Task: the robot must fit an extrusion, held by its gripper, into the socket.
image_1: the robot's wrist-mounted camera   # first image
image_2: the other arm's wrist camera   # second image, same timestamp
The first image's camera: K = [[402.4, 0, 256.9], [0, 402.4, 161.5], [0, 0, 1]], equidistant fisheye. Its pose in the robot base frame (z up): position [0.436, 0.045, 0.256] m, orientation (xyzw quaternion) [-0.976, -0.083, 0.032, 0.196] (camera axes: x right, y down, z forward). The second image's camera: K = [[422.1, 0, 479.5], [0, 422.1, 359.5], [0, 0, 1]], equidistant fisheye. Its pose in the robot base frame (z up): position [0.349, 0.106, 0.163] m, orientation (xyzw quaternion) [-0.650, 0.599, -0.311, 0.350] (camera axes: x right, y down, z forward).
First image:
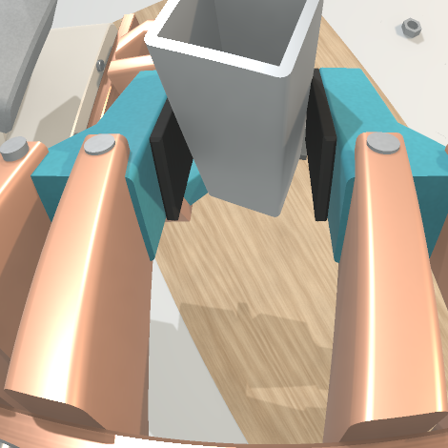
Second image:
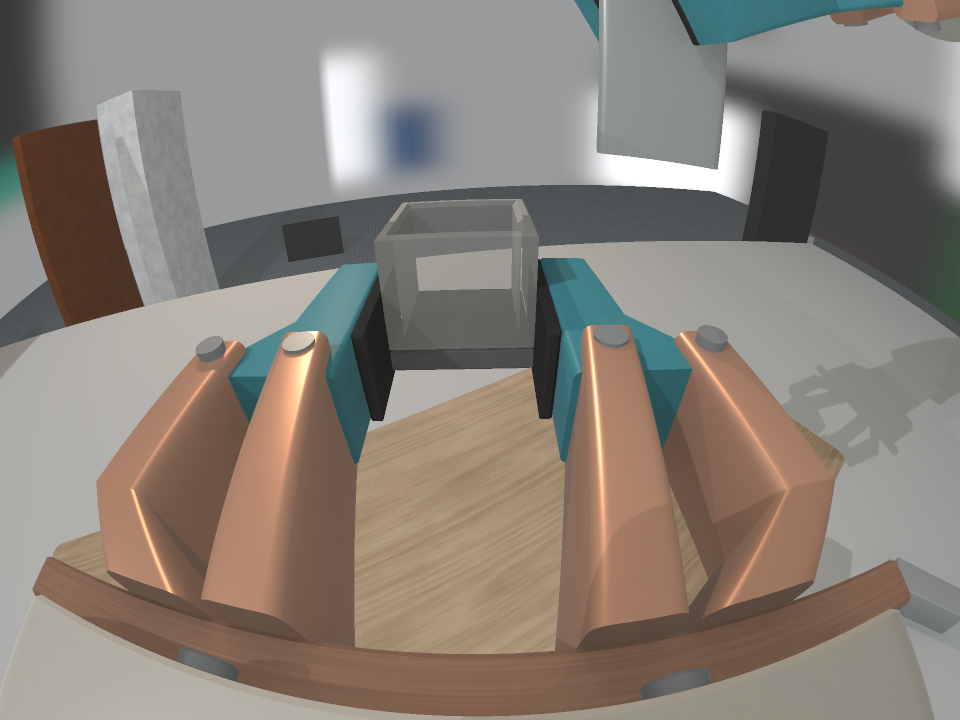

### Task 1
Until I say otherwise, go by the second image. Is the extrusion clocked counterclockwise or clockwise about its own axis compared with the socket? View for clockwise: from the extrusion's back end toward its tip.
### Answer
Clockwise

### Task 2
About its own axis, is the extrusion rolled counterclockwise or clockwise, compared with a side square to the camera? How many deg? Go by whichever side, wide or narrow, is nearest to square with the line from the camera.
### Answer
8 degrees counterclockwise

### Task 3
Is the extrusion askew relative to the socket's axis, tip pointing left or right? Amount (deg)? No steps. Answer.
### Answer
0 degrees

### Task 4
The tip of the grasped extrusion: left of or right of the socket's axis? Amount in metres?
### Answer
0.0345 m right

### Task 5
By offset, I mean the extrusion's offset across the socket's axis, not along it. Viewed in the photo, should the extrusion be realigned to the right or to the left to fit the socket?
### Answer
Left

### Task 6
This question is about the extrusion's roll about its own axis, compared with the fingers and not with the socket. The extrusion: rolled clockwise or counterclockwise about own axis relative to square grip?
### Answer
Clockwise
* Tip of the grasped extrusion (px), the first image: x=254, y=172
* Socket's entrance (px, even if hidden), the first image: x=274, y=91
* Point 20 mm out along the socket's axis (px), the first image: x=274, y=53
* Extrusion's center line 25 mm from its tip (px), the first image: x=250, y=128
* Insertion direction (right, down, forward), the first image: [0.03, 0.40, 0.92]
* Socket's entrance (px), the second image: x=459, y=214
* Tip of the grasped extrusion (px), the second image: x=651, y=154
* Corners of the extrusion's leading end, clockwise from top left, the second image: x=596, y=143, x=693, y=156, x=719, y=170, x=596, y=153
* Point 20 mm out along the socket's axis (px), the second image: x=454, y=106
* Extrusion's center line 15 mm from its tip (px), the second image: x=656, y=73
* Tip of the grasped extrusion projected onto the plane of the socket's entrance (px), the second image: x=644, y=221
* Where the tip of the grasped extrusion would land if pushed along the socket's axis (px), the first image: x=256, y=188
